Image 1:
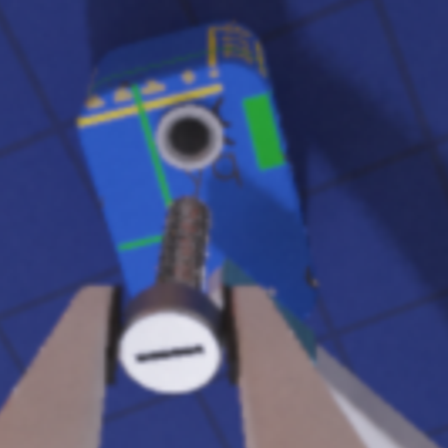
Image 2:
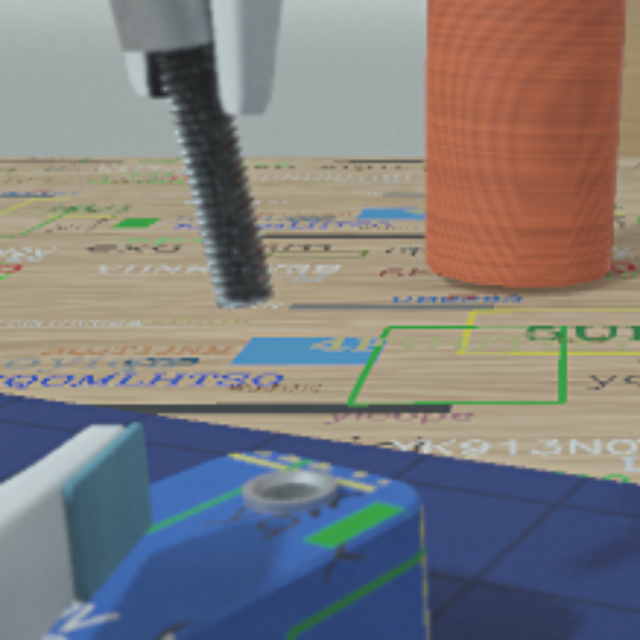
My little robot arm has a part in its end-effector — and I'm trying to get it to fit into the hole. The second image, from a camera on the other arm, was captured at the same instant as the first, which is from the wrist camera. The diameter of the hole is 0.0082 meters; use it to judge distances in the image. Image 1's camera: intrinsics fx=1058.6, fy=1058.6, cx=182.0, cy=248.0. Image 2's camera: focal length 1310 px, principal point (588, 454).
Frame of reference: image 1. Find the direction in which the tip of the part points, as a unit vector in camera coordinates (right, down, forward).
[0.07, -0.53, 0.85]
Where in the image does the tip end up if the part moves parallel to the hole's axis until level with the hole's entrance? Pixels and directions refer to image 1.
(190, 158)
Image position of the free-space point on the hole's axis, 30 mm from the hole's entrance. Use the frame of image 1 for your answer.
(188, 197)
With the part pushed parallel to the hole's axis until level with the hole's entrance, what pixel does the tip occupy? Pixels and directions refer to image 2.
(264, 494)
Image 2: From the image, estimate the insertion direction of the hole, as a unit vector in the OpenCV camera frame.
[0.00, 0.94, 0.35]
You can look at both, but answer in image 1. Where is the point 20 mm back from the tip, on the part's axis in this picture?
(180, 277)
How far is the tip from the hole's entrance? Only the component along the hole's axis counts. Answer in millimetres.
27.4 mm
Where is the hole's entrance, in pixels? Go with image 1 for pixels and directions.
(189, 138)
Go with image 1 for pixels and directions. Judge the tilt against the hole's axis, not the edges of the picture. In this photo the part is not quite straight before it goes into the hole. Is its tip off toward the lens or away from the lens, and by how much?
Toward the lens, 6.6°
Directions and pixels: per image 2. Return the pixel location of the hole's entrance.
(290, 486)
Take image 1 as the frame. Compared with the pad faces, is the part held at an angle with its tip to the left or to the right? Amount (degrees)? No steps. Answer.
4.8 degrees right
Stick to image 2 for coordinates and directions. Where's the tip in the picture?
(245, 300)
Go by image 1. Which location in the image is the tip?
(188, 214)
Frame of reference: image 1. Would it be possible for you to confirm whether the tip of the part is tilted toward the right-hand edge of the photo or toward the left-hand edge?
It is tilted toward the right-hand edge.
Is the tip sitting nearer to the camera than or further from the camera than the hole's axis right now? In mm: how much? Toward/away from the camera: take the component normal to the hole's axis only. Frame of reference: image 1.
4.2 mm further
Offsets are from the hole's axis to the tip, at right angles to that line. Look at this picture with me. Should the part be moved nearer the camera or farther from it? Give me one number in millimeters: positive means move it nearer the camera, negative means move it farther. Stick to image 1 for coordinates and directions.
+4.2 mm
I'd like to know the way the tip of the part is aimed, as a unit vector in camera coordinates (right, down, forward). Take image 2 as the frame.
[0.12, 0.92, 0.38]
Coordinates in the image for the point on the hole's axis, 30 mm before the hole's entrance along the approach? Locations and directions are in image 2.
(272, 276)
